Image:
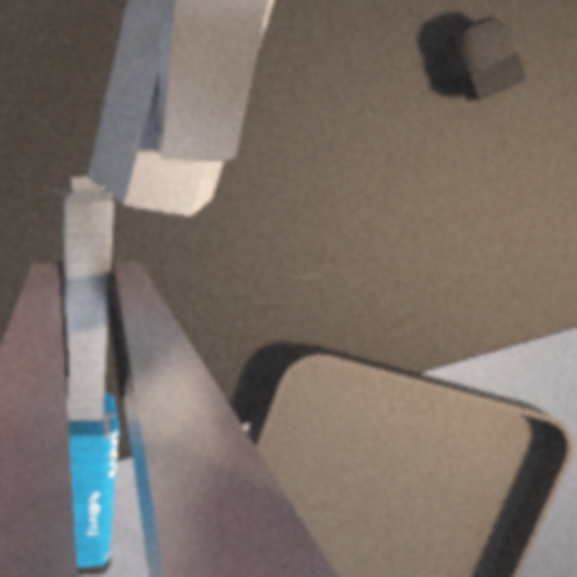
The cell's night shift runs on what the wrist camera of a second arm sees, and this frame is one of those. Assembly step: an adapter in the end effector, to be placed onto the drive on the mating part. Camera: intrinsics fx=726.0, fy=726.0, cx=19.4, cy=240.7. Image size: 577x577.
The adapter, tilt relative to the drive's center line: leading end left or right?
Left

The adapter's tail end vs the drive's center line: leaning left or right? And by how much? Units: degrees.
Right, 10 deg

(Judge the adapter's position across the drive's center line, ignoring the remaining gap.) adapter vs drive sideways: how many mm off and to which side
11.6 mm, right

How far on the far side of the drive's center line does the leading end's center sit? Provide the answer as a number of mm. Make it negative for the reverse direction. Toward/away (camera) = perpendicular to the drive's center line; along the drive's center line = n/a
-8.3
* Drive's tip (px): (87, 183)
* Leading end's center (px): (149, 189)
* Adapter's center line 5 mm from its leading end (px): (156, 163)
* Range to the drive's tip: 14.3 cm
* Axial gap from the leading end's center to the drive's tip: 3.2 mm
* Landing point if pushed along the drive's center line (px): (148, 205)
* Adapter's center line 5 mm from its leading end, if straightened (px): (151, 164)
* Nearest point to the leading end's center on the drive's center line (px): (88, 168)
